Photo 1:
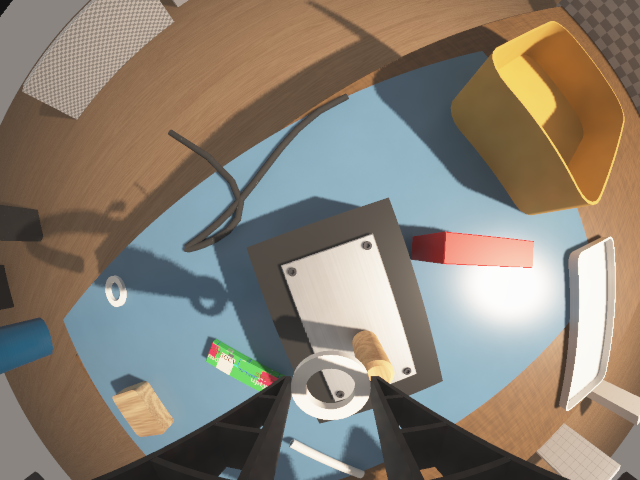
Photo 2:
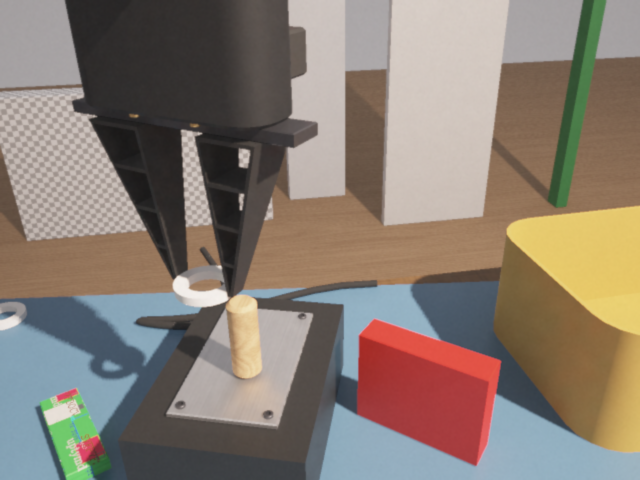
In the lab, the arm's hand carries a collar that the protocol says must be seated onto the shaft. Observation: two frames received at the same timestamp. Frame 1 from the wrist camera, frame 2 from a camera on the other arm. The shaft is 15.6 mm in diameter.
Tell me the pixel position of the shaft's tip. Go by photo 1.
(378, 377)
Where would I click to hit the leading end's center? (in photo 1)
(330, 384)
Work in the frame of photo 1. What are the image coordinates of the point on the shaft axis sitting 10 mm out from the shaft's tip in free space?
(382, 388)
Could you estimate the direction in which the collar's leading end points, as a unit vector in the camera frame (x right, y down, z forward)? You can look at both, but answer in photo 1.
[0.00, 0.00, 1.00]
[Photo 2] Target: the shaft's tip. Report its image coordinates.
(240, 301)
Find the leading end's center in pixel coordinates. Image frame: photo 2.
(206, 289)
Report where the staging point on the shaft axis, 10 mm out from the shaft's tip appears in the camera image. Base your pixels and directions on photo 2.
(239, 284)
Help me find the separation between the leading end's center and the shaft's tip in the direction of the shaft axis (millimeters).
2.0 mm
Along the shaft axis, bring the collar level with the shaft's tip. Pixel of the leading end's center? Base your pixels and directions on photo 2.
(207, 292)
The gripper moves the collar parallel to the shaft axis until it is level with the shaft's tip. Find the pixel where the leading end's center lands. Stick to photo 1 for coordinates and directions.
(330, 381)
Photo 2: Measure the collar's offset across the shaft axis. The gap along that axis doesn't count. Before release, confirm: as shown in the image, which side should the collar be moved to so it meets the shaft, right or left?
Right
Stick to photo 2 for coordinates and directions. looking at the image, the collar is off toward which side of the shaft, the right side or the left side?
the left side
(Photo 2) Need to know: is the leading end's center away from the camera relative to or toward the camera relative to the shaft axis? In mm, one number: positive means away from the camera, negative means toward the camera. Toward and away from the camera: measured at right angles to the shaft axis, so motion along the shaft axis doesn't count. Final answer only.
12.1
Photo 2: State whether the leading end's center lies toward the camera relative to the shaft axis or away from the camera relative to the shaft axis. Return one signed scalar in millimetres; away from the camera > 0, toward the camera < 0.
12.1
